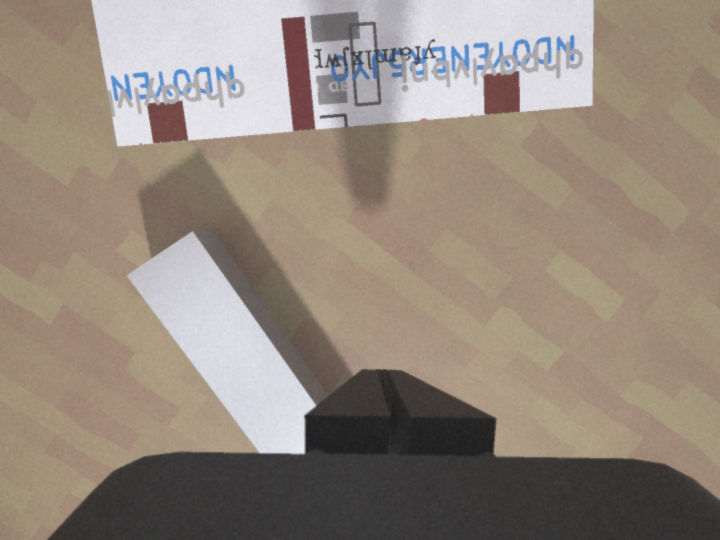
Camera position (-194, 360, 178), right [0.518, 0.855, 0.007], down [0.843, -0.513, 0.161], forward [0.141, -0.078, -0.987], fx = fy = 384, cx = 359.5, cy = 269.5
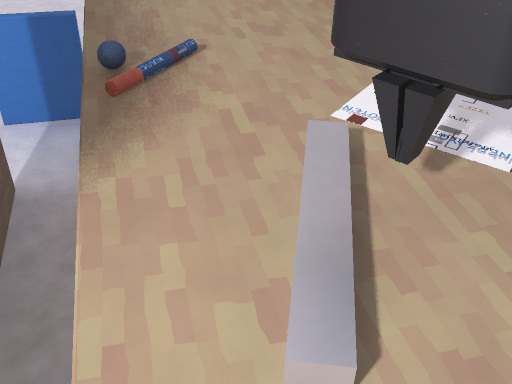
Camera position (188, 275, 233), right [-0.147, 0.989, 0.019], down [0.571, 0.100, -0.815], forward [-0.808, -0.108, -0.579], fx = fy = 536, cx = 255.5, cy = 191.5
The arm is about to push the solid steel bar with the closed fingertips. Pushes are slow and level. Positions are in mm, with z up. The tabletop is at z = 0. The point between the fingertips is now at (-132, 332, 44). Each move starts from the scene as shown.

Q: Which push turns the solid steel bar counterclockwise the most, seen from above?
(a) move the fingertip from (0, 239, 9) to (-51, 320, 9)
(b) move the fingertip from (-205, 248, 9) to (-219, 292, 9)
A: (a)

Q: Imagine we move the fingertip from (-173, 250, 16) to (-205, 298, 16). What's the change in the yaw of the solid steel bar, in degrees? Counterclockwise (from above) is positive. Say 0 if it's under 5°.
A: -16

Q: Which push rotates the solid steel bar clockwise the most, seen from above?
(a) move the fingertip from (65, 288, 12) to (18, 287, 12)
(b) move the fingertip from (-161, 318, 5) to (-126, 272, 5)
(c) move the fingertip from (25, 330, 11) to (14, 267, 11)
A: (c)

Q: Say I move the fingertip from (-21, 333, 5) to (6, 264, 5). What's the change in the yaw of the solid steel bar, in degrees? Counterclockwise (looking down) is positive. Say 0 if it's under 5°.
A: -19

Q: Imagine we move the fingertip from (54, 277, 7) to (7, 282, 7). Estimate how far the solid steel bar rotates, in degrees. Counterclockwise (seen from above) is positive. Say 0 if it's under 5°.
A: 0

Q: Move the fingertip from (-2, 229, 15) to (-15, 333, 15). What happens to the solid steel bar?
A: It slides, and turns counterclockwise by about 30° (seen from above).

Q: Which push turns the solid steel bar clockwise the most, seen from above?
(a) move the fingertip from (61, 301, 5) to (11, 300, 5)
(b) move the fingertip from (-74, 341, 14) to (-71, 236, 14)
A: (b)

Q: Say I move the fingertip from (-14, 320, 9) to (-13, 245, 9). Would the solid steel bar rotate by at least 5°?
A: Yes

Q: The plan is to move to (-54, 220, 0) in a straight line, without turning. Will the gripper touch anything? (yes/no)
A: yes
